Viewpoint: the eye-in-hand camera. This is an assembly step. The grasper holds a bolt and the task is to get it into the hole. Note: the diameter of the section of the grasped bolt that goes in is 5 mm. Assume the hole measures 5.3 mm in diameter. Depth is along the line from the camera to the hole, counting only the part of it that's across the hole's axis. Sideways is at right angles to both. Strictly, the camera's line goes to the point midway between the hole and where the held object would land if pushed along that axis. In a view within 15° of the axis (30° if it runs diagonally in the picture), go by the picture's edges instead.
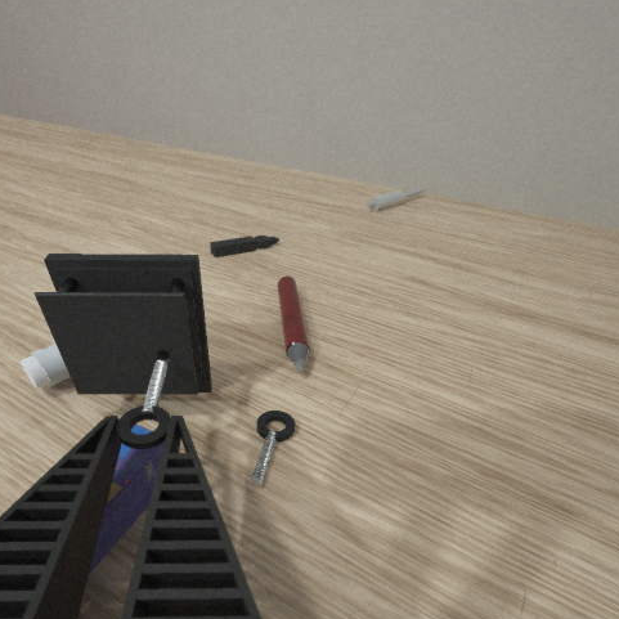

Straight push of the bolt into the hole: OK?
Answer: Yes. It's lined up and straight, so push it straight in.
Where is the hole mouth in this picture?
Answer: [163, 356]
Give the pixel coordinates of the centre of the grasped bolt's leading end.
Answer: [161, 364]
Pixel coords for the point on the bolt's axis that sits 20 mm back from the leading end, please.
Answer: [152, 398]
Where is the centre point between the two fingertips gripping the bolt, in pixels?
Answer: [147, 425]
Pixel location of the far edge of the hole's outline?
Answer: [162, 361]
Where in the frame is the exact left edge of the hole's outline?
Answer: [157, 354]
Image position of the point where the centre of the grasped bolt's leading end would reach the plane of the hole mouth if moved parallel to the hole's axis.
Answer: [163, 356]
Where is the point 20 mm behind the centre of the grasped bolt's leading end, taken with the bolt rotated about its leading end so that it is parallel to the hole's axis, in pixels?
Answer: [152, 398]
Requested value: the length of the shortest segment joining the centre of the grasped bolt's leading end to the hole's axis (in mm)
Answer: 0 mm
